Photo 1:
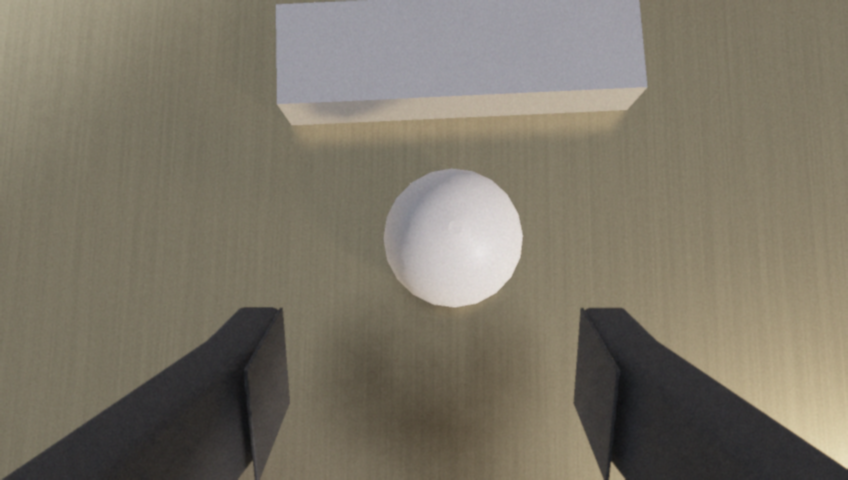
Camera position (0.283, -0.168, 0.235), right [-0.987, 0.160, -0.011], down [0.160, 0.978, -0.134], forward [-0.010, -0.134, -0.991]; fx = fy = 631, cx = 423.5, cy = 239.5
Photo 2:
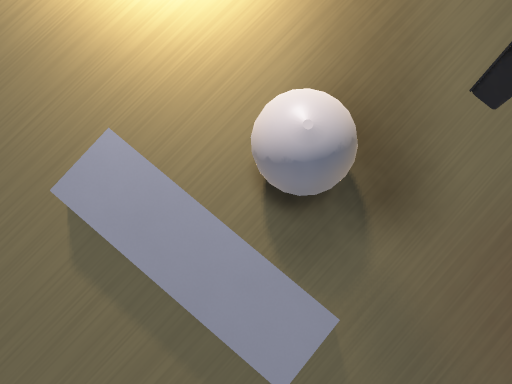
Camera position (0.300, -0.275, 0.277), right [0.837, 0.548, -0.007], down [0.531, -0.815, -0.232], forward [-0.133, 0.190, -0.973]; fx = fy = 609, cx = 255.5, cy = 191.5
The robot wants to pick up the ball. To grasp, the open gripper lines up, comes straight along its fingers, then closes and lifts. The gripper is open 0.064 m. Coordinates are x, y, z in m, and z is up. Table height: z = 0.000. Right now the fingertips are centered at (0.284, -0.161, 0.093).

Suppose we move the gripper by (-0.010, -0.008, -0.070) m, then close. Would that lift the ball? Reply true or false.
false

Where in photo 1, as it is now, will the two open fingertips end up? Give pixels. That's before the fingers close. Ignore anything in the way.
(360, 318) and (553, 318)

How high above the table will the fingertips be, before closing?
0.024 m
